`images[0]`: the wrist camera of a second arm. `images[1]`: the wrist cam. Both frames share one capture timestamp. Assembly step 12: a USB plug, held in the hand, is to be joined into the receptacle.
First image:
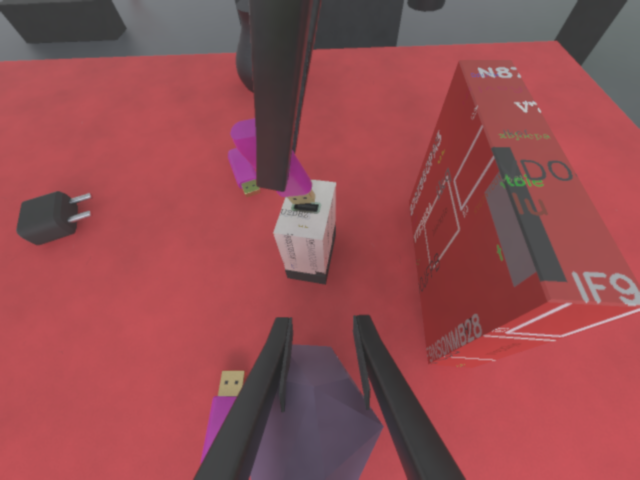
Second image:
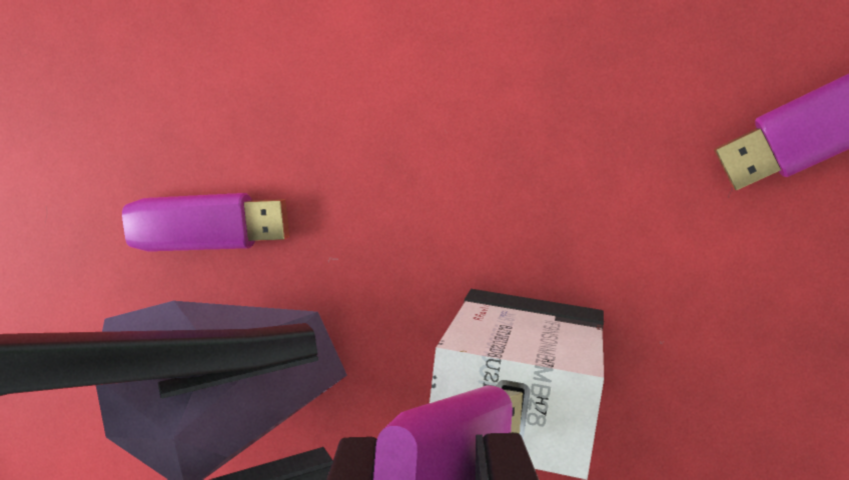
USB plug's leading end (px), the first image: (304, 199)
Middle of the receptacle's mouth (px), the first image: (306, 206)
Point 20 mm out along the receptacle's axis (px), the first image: (302, 178)
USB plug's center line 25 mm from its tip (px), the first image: (283, 173)
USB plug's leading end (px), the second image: (511, 418)
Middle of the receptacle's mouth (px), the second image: (509, 412)
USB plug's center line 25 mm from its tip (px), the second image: (466, 438)
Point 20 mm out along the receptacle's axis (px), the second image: (499, 453)
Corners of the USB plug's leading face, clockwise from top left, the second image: (503, 389), (522, 392), (519, 447), (499, 444)
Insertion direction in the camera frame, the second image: [0.22, -0.17, 0.96]
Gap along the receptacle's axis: 4.7 mm
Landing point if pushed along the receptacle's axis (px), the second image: (513, 409)
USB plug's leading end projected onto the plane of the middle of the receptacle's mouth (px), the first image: (304, 205)

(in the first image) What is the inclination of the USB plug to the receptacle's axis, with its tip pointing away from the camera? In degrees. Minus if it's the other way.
11

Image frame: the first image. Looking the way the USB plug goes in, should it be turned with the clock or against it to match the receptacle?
With it

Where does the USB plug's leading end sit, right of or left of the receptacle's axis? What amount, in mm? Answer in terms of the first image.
0.6 mm left

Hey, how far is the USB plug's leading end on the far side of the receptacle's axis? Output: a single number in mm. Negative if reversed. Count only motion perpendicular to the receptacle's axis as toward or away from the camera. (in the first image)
0.9

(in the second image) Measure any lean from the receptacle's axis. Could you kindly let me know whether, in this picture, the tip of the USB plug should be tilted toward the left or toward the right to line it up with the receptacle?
The tip should be tilted toward the left.
